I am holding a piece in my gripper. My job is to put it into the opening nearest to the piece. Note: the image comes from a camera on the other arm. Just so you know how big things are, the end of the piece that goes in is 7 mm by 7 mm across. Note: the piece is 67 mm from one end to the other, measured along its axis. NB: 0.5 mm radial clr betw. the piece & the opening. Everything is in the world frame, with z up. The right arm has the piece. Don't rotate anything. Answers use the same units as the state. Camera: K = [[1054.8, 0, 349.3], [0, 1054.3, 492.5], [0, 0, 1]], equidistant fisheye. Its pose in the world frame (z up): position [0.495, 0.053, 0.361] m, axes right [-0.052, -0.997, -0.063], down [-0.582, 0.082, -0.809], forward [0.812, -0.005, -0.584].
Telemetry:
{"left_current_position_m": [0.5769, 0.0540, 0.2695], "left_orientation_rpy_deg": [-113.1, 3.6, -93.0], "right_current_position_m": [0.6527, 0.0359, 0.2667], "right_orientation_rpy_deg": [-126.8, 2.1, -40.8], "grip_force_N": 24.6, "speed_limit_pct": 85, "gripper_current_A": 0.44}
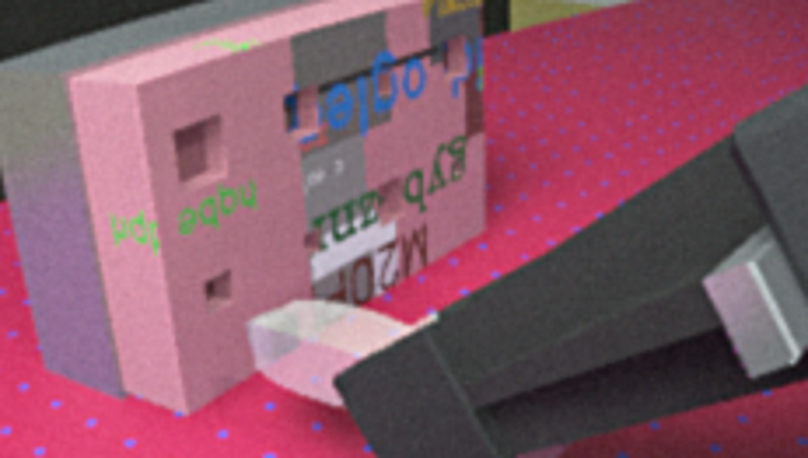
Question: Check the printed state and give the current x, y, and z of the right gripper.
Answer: [0.6527, 0.0359, 0.2667]

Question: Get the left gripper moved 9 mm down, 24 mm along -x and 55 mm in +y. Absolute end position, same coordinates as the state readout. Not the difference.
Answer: [0.5529, 0.1090, 0.2605]

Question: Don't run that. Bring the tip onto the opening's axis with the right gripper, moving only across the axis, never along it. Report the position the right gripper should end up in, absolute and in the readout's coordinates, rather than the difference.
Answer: [0.6595, 0.0301, 0.2665]
